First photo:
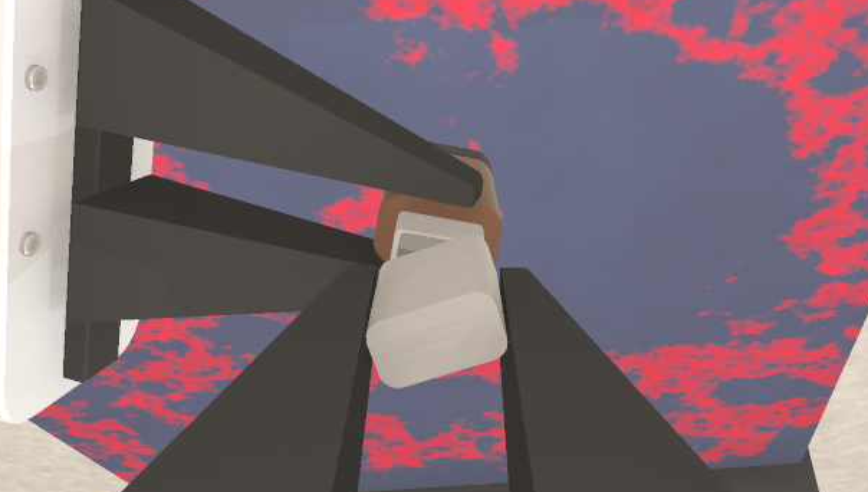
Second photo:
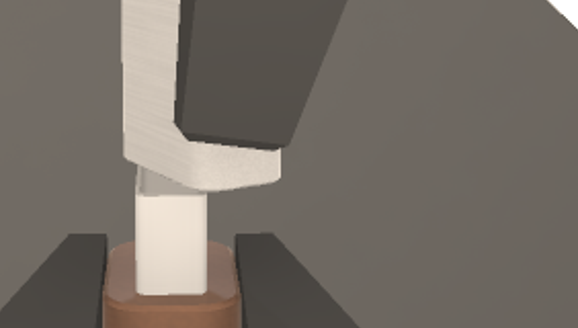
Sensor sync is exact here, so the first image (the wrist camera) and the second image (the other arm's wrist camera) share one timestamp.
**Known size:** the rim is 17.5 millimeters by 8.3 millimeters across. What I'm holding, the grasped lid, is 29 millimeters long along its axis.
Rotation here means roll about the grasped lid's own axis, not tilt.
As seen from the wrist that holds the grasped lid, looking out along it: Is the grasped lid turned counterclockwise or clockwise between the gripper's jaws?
counterclockwise
